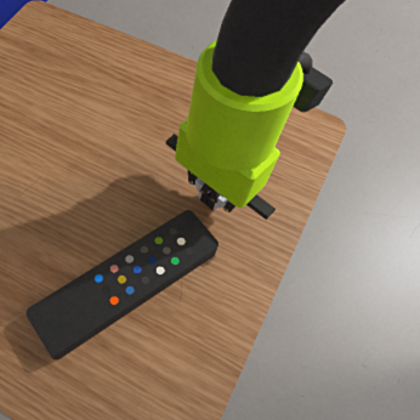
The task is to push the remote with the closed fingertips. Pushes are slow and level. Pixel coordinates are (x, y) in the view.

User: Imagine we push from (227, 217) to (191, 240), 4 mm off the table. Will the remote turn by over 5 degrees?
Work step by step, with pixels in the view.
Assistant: In the view, it goes mostly left.
The center of mass is at (125, 280).
The push's line passes through the center of mass.
Pushing left, through the center of mass, slides it with almost no turn.
Answer: No
